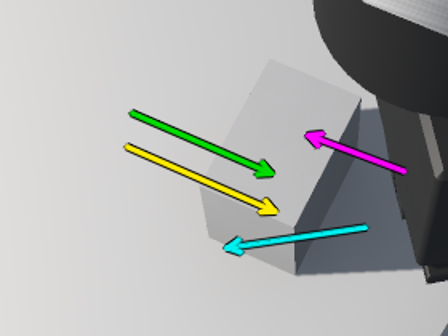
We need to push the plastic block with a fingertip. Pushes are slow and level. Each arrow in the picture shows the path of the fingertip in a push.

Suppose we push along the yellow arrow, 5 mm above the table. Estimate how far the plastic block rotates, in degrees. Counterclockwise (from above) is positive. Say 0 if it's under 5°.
37
